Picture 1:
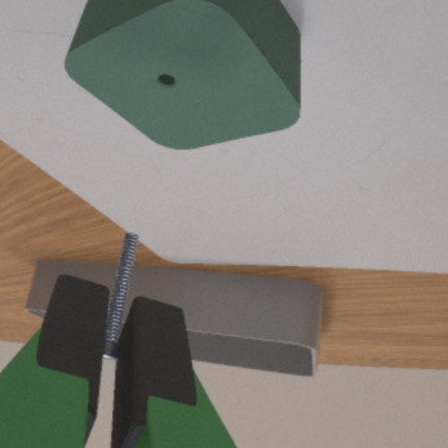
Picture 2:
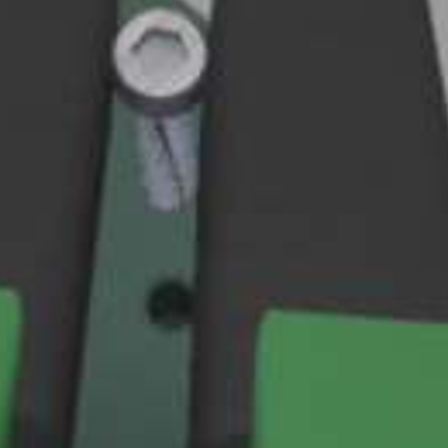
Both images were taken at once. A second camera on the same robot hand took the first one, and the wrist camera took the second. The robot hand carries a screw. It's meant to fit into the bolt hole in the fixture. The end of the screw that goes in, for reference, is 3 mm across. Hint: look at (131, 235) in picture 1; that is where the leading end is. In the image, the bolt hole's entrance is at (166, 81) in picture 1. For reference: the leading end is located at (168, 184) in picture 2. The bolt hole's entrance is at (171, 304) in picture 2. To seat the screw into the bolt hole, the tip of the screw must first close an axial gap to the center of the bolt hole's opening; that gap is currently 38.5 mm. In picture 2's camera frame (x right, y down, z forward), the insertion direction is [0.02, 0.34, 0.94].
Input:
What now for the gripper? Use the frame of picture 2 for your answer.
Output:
It's lined up and straight, so slide it straight in.
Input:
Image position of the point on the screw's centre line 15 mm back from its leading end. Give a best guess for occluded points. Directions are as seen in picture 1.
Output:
(115, 310)
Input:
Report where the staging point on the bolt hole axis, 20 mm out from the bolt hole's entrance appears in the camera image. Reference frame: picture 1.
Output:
(150, 153)
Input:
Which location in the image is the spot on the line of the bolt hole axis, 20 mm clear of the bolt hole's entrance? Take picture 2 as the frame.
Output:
(167, 249)
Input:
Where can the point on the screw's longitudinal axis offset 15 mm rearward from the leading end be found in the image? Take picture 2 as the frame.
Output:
(163, 110)
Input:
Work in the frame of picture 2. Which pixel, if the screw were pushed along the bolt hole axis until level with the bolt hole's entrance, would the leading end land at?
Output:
(176, 307)
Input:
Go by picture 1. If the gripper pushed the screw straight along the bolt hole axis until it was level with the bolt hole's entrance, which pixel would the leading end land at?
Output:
(164, 80)
